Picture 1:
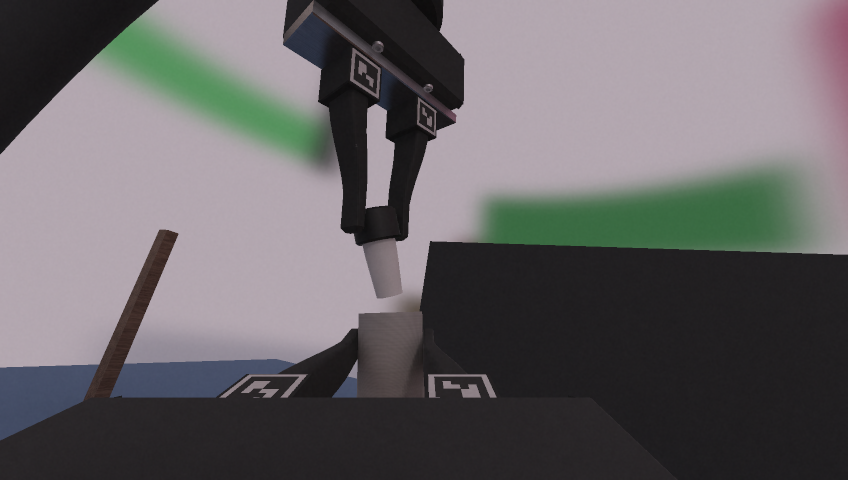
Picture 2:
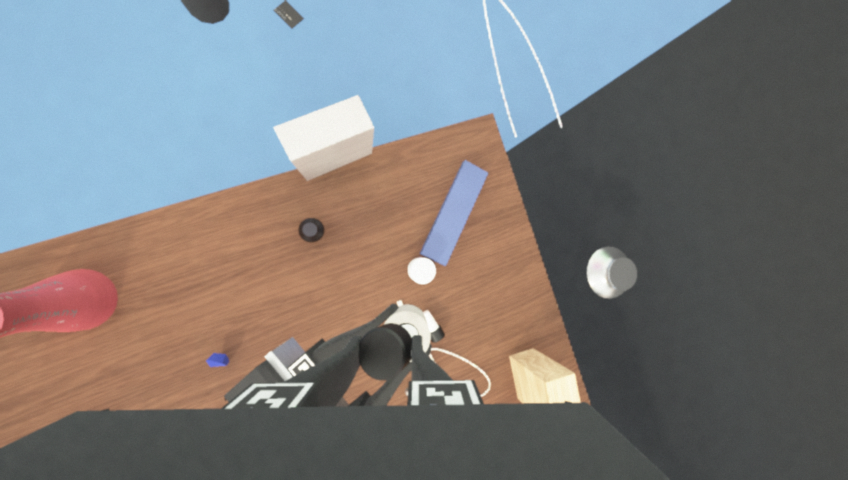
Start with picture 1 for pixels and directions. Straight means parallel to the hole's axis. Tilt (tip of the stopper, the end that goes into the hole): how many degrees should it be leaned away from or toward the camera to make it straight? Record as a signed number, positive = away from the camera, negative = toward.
-10°

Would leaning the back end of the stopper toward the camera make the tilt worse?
Yes

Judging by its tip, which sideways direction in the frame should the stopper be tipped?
Left

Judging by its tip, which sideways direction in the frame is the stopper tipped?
Right

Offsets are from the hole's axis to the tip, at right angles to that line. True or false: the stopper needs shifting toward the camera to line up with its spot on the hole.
True

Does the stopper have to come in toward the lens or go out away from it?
in

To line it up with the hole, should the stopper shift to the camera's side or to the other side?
the camera's side
